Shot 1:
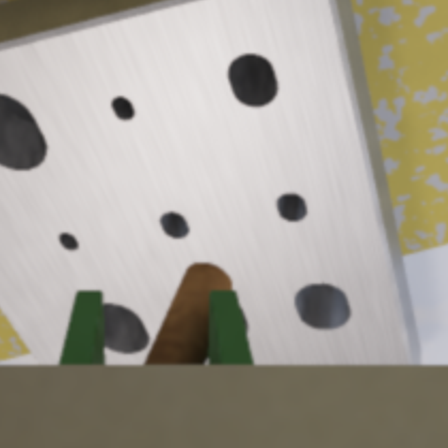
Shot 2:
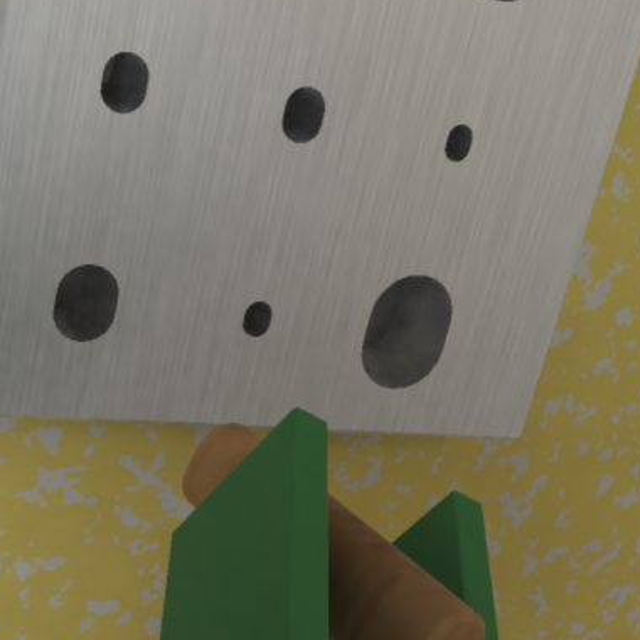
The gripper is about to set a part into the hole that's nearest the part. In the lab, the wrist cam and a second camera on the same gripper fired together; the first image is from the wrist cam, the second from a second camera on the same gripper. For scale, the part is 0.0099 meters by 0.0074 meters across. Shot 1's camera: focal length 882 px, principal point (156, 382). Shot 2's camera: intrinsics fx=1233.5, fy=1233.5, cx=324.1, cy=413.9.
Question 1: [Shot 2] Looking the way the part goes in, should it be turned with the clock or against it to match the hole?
Against it
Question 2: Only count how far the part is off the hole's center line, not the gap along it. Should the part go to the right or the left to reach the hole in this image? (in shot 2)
The left
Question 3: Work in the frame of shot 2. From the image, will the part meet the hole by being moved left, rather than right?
Yes
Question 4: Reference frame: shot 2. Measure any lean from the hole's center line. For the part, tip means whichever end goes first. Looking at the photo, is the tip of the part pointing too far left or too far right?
It's pointing too far left.
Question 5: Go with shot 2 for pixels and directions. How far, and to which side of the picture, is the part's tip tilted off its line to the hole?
10° to the left
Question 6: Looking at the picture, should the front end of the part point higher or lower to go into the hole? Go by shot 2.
lower
